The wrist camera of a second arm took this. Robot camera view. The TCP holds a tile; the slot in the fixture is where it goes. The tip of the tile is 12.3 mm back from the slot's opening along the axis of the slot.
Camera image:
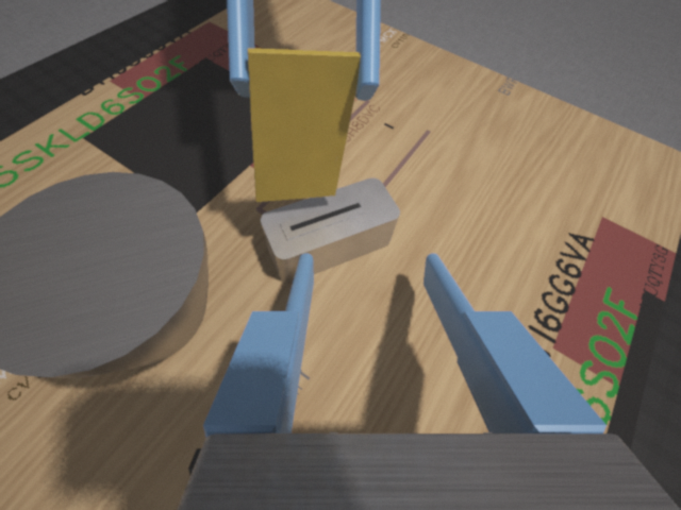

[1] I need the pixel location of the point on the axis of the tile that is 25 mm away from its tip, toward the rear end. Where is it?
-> (299, 159)
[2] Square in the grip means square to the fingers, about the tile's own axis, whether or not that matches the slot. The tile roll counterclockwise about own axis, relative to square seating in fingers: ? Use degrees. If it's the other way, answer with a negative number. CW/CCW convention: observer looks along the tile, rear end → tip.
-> 12
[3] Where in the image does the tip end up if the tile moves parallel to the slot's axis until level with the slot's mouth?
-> (297, 210)
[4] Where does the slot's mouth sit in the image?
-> (326, 216)
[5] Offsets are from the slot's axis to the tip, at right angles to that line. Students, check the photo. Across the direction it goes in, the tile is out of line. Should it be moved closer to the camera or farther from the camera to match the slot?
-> Closer
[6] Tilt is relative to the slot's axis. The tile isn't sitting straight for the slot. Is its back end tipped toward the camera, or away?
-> Away
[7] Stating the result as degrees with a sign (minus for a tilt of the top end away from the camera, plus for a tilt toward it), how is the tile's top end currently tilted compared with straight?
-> -7°
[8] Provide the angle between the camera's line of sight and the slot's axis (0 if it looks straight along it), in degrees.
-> 35°
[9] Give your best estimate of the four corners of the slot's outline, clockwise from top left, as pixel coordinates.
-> (289, 226), (358, 202), (361, 206), (291, 231)
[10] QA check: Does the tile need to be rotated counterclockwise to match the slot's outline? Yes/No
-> Yes
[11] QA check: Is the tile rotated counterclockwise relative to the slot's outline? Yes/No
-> No
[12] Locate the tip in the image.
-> (296, 196)
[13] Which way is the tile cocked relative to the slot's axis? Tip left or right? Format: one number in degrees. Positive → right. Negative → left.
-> -6
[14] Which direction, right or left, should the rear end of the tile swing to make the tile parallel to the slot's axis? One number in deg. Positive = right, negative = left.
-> -6
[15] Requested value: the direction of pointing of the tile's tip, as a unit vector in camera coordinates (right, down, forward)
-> [-0.15, 0.58, 0.80]
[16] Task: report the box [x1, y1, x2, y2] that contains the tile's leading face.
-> [255, 192, 335, 202]
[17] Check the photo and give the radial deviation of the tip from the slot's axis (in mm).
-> 16.6 mm
